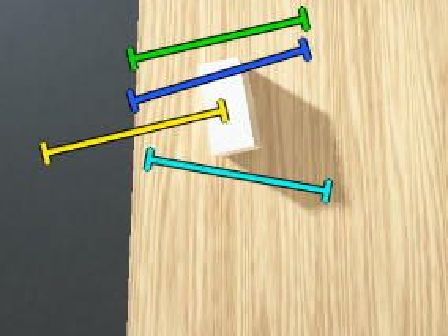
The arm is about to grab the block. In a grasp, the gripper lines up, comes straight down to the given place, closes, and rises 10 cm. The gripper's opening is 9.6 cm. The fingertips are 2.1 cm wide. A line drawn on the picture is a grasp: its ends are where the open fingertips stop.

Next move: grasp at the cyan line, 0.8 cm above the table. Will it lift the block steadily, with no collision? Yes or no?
No
